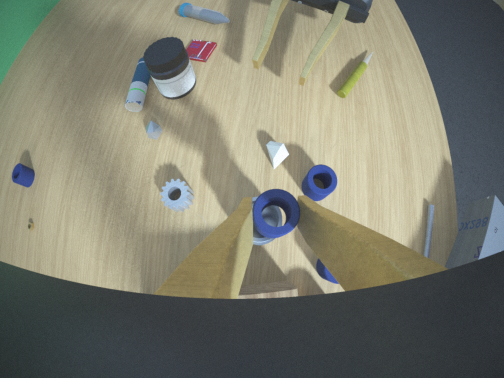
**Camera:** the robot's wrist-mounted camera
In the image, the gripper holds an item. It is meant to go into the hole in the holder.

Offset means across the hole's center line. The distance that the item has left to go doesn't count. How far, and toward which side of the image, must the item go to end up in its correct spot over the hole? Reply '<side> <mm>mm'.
left 9mm

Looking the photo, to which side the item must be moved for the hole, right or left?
Left
